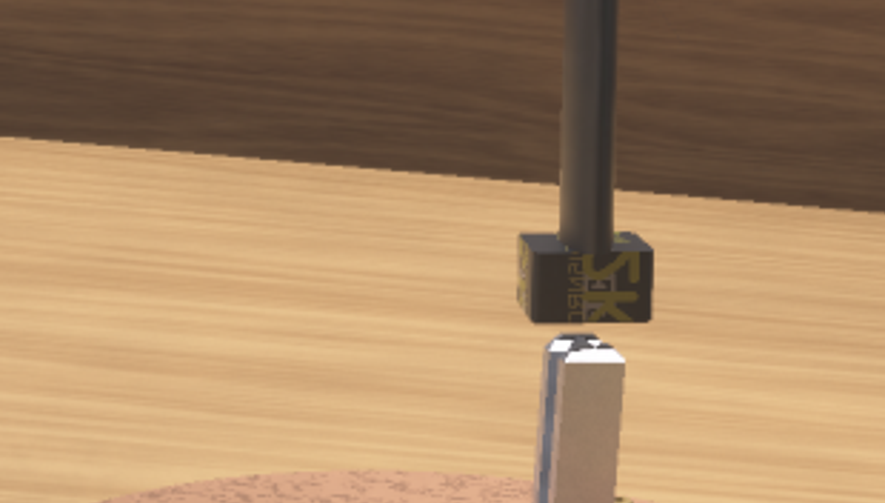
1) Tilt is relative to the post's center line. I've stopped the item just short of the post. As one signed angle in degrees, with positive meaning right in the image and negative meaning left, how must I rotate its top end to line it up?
3°
